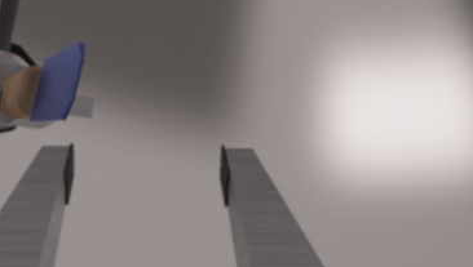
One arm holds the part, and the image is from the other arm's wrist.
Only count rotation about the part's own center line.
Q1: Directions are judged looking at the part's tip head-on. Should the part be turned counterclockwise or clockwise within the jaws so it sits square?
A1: counterclockwise
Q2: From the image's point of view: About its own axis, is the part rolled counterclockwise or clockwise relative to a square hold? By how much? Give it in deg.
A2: clockwise, 4°
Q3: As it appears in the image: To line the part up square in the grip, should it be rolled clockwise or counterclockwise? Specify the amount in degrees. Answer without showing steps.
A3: counterclockwise, 4°
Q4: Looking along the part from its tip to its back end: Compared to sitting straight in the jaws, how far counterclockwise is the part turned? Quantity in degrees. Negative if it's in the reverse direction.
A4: -4
